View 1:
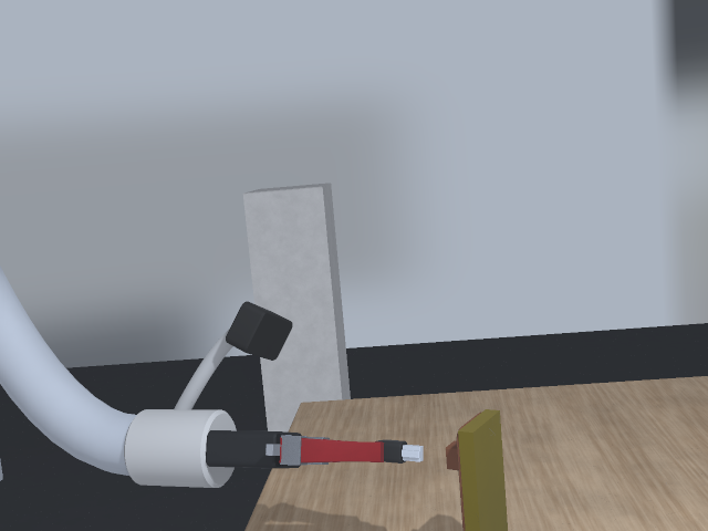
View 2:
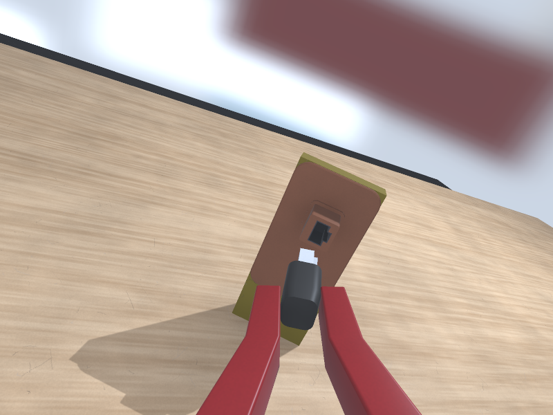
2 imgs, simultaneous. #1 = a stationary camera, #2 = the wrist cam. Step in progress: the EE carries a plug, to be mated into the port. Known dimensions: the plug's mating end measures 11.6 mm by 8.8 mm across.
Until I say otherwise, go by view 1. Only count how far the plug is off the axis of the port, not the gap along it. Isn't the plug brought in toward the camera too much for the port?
No
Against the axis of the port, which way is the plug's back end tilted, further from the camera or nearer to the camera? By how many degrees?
5° nearer
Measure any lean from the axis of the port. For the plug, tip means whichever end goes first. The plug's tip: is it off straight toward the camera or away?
Away, by 5°.
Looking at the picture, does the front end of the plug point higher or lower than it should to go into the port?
higher
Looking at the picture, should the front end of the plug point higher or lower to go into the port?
lower
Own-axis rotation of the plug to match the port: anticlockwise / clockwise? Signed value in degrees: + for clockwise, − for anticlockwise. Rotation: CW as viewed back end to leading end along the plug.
13
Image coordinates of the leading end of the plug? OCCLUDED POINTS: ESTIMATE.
(421, 453)
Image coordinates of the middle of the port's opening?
(450, 454)
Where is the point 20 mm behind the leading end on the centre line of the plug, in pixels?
(398, 451)
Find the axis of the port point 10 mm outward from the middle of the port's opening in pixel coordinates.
(438, 453)
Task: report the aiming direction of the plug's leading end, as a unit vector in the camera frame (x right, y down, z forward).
[0.90, -0.02, -0.44]
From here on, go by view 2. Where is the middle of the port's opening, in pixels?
(318, 233)
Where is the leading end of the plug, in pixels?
(305, 259)
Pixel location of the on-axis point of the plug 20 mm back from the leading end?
(302, 284)
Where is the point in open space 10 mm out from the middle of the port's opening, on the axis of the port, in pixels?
(316, 241)
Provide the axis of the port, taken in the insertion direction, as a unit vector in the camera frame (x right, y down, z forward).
[0.22, -0.35, 0.91]
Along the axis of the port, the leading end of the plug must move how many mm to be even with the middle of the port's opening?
26.2 mm
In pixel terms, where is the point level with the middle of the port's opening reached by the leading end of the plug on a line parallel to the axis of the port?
(312, 236)
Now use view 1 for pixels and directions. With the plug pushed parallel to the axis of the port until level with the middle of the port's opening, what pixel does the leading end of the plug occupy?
(452, 457)
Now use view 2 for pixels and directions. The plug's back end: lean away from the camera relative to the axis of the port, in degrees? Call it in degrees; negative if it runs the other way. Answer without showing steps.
1
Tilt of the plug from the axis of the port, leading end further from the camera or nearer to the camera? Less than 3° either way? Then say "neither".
neither
